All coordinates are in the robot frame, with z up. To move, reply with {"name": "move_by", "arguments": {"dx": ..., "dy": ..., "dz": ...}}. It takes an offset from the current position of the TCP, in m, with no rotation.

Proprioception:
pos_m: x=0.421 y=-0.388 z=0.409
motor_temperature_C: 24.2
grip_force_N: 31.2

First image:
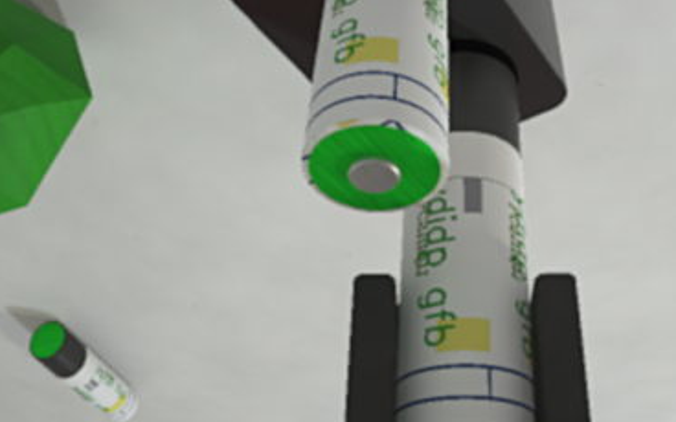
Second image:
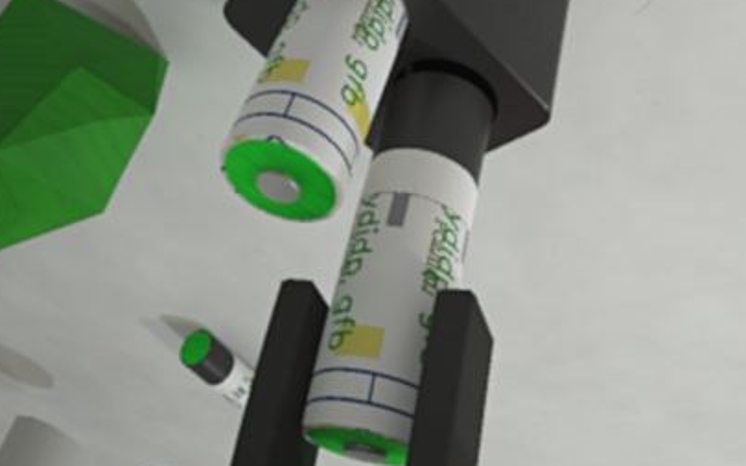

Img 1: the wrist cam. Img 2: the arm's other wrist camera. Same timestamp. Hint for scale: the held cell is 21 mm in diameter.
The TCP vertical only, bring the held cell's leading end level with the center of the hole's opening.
{"name": "move_by", "arguments": {"dx": 0.000, "dy": 0.000, "dz": -0.003}}

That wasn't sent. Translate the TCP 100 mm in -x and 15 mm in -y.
{"name": "move_by", "arguments": {"dx": -0.100, "dy": -0.015, "dz": 0.000}}
